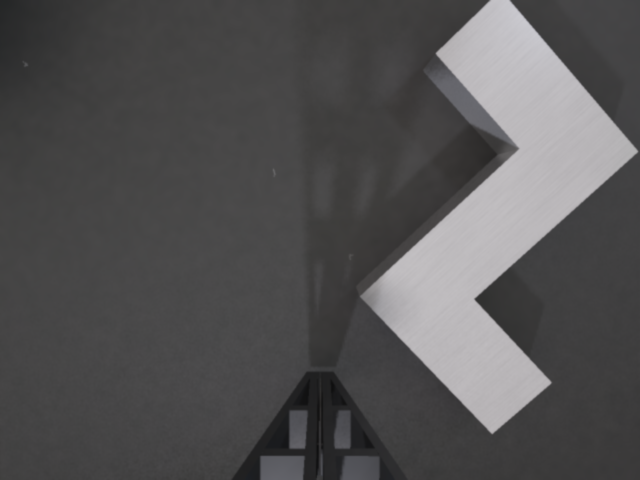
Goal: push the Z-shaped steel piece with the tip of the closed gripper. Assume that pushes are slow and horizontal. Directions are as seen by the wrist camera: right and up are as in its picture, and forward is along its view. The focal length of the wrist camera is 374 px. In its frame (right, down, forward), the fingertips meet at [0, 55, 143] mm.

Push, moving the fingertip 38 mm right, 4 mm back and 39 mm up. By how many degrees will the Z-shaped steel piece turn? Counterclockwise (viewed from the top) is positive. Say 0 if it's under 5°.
0

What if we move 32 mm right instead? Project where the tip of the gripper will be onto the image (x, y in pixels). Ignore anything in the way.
[403, 382]

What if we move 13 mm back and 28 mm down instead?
[320, 479]
